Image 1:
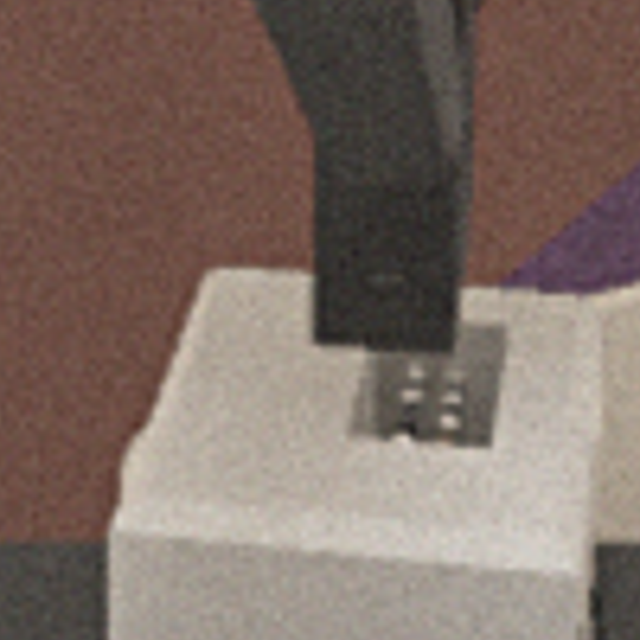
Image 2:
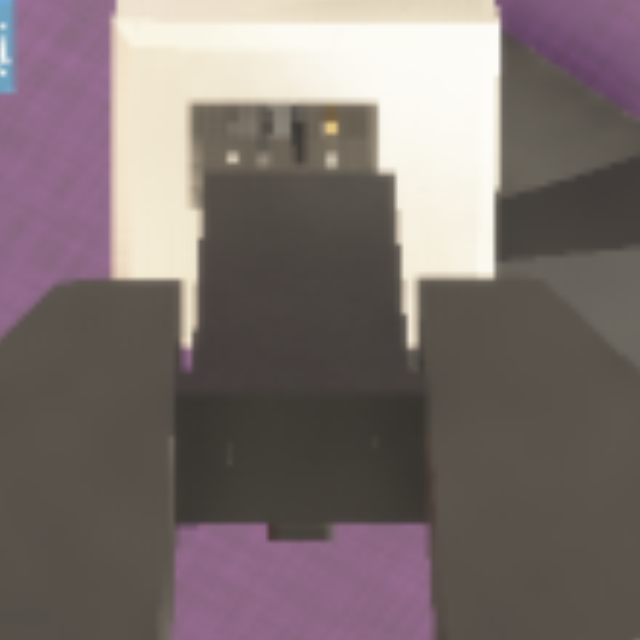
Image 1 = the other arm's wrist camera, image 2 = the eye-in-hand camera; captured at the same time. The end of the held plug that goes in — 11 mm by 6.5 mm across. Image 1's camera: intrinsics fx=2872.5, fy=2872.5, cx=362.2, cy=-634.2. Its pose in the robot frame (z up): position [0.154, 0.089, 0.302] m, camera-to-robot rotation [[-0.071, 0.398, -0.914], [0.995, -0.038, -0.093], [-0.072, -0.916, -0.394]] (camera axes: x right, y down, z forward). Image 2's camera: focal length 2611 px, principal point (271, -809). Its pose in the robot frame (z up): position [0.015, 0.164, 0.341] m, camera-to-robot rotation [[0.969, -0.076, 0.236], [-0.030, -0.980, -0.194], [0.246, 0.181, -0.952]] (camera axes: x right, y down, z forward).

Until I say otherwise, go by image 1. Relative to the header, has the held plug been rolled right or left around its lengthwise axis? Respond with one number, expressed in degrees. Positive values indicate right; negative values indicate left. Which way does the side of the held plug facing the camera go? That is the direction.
1
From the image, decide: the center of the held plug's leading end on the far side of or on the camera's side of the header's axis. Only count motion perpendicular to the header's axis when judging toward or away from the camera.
Camera's side
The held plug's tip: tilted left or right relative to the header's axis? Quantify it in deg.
0°
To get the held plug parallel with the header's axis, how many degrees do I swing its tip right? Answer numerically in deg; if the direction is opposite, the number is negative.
0
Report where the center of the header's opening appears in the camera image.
(431, 379)
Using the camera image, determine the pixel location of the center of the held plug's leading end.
(393, 297)
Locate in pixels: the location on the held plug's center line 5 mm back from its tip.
(395, 197)
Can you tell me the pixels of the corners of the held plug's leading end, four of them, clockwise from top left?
(338, 239), (470, 248), (453, 360), (310, 349)
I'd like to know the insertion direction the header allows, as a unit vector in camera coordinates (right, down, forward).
[-0.02, 0.98, 0.18]
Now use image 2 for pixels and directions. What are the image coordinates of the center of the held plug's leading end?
(299, 222)
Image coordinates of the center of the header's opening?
(283, 155)
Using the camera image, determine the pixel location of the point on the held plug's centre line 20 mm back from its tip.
(301, 427)
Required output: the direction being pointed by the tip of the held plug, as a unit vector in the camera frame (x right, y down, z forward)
[0.01, -0.12, 0.99]
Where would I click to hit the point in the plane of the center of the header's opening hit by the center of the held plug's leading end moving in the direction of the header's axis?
(297, 183)
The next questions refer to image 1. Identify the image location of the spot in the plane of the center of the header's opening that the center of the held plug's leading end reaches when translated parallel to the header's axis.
(391, 385)
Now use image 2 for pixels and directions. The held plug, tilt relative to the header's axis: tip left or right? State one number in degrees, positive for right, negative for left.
1
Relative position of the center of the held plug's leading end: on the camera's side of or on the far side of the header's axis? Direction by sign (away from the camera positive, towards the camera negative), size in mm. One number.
1.8
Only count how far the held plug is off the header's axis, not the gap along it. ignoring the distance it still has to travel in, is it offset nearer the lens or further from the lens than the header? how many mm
further from the lens, 1.8 mm
